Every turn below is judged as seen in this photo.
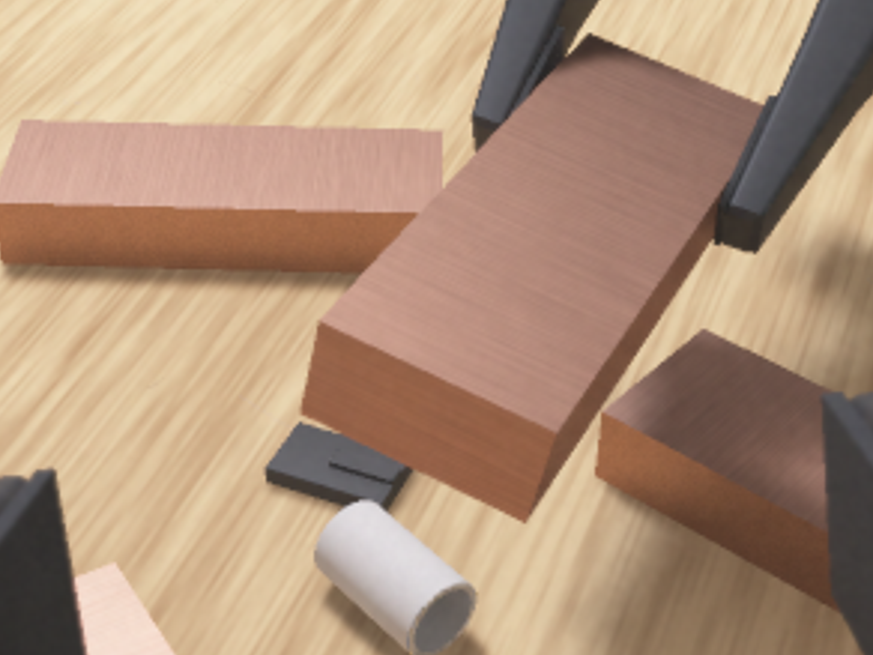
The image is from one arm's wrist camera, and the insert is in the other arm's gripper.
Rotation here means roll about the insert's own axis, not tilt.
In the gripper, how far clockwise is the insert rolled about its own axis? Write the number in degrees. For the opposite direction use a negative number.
4.3
